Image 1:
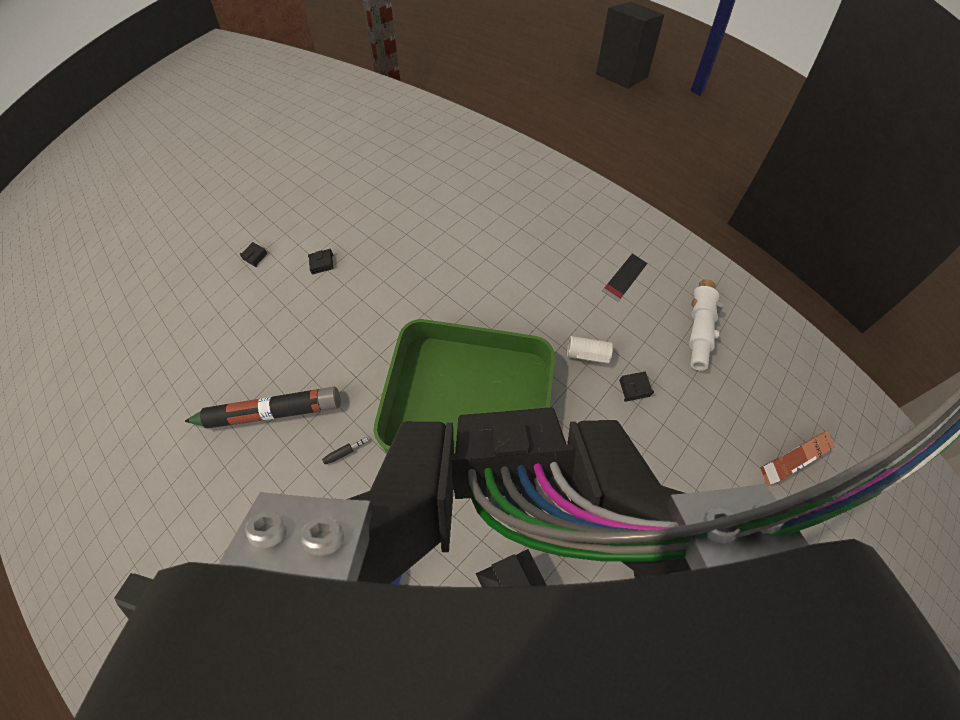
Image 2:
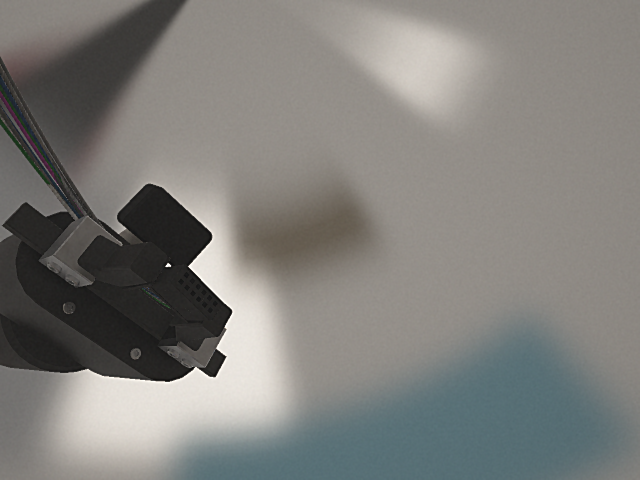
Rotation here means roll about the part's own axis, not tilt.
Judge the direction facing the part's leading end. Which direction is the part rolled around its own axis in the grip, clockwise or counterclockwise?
clockwise
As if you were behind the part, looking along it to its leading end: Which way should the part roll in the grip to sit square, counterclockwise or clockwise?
clockwise
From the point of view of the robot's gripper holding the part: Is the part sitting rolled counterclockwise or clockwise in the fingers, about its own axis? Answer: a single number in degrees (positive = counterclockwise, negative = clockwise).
5
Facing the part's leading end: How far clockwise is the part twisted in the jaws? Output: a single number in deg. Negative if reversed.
5
